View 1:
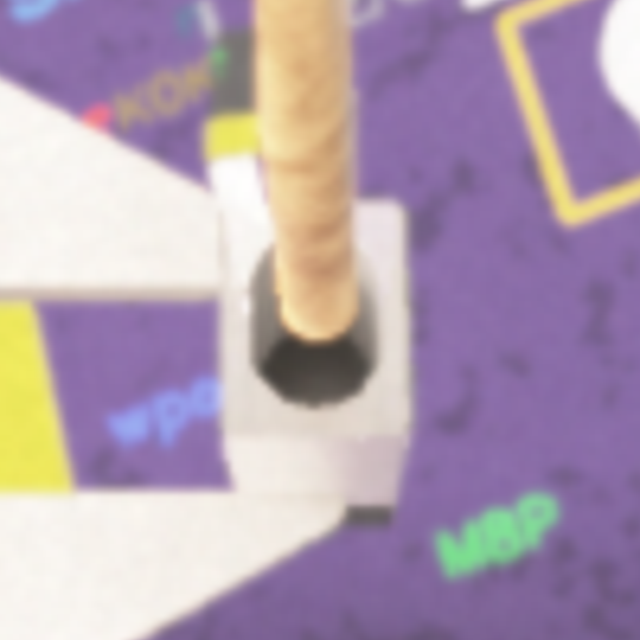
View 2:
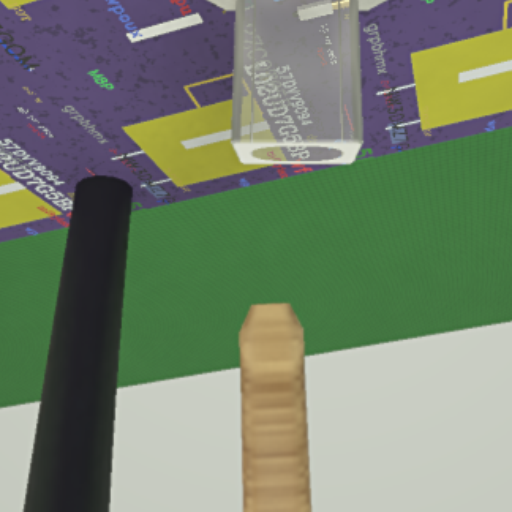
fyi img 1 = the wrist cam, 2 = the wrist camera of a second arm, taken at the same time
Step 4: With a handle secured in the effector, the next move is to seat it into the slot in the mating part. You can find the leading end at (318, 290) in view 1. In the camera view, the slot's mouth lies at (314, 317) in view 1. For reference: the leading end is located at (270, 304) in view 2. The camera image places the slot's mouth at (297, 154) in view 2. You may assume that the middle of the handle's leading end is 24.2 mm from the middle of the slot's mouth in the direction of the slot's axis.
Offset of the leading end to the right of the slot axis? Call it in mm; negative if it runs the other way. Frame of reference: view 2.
-4.2
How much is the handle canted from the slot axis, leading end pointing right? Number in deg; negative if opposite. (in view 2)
-3
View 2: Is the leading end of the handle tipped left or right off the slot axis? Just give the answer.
left
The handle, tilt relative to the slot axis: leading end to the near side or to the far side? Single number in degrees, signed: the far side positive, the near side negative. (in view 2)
1
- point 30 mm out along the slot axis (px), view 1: (313, 213)
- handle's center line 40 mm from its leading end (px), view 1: (305, 71)
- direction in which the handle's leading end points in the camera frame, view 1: [0.02, 0.27, 0.96]
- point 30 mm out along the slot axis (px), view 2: (297, 343)
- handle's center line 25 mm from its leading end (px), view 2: (276, 484)
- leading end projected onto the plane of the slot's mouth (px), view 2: (272, 154)
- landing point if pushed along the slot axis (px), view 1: (319, 365)
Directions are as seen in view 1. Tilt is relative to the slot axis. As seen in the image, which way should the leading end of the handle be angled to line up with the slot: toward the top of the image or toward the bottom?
top
